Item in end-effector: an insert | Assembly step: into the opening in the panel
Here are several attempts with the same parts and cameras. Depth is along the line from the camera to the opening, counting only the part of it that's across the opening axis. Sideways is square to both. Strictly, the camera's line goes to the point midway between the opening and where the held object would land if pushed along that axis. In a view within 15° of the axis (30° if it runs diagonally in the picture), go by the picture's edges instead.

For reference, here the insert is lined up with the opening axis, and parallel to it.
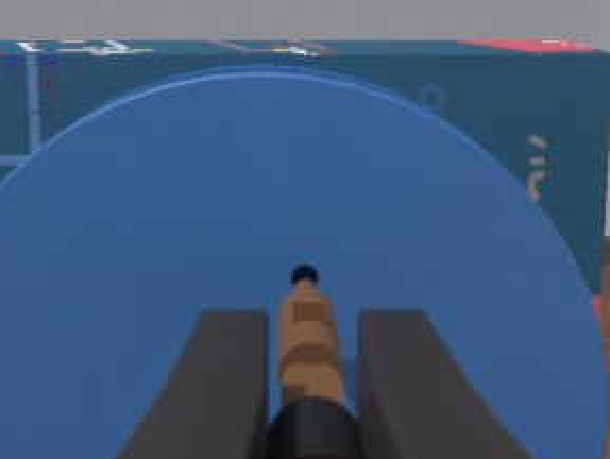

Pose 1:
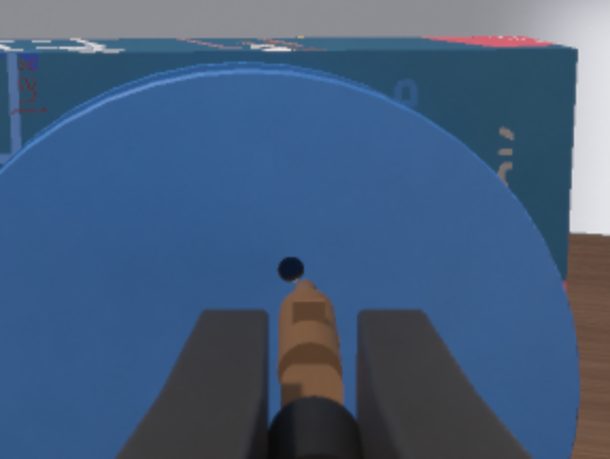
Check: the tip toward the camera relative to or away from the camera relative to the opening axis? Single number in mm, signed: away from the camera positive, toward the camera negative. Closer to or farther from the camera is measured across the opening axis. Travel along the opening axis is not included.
0

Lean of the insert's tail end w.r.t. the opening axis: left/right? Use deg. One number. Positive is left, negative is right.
5

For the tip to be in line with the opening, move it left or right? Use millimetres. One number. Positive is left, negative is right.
1

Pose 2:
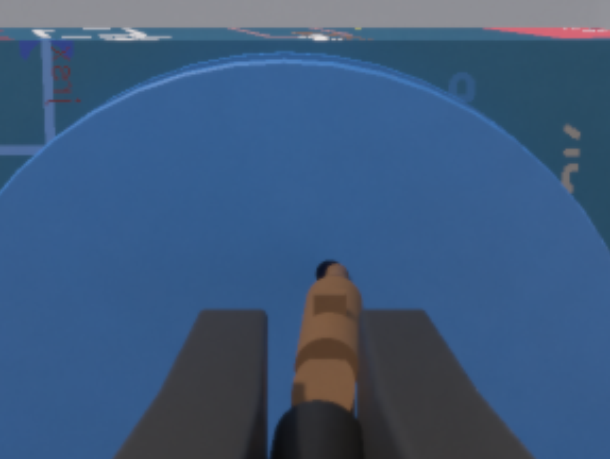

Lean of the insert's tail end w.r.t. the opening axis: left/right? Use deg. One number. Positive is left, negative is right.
4

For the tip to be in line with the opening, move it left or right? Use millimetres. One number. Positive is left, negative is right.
1

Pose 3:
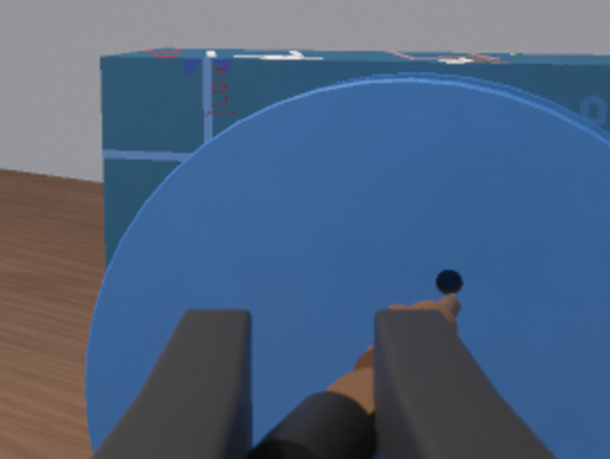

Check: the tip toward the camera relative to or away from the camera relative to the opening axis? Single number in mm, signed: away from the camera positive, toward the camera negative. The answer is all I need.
0

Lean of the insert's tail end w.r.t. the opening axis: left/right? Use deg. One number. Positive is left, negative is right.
6

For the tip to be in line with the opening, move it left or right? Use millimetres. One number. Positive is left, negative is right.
1

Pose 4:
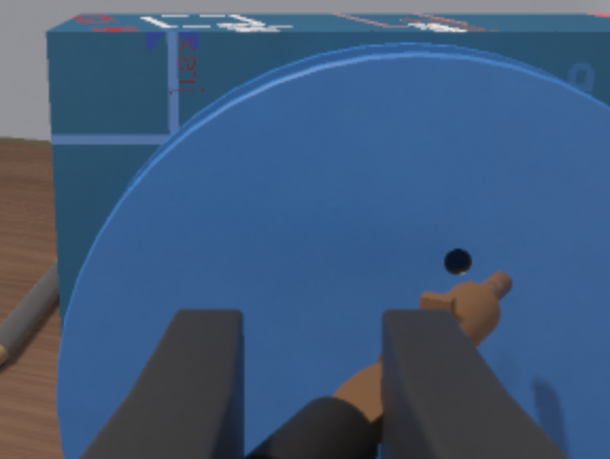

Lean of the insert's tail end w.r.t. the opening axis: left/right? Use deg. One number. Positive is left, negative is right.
25

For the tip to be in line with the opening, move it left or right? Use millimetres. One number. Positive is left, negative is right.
4

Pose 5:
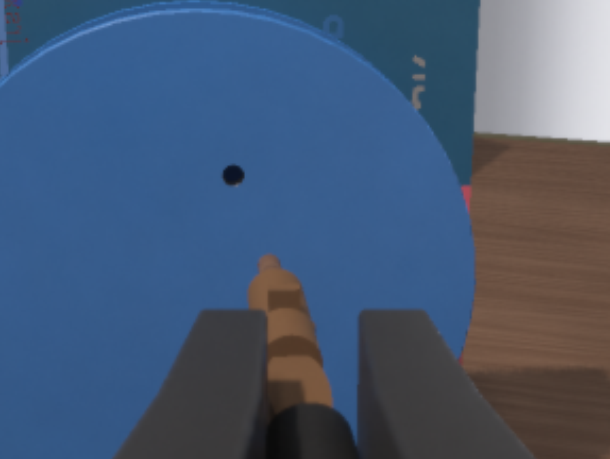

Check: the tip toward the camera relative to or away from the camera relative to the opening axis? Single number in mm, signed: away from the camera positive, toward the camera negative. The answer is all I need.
0

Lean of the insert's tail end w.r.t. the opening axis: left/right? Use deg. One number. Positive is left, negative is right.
0

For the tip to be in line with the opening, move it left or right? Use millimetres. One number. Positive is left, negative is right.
3

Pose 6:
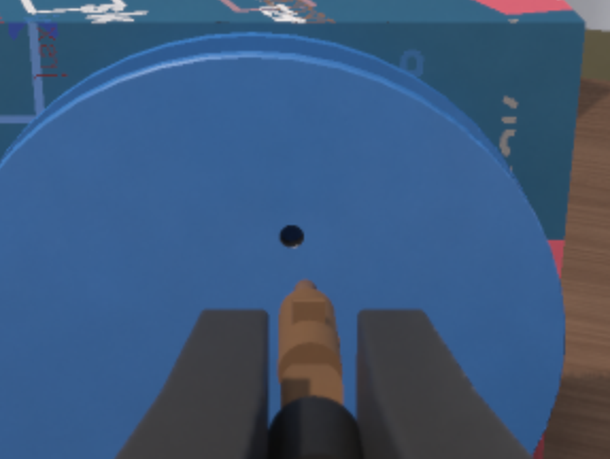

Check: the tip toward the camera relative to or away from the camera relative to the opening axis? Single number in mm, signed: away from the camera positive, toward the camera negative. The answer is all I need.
-2

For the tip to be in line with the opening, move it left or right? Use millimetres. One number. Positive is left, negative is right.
2

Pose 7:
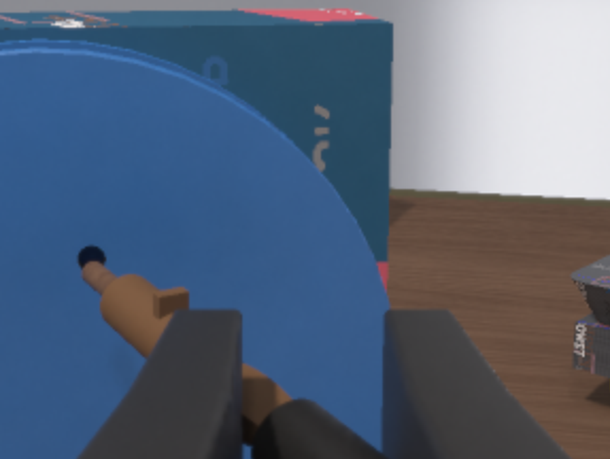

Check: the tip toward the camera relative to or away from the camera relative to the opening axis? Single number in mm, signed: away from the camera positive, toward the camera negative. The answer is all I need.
-1

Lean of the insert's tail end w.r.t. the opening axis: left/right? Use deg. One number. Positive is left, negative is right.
-21
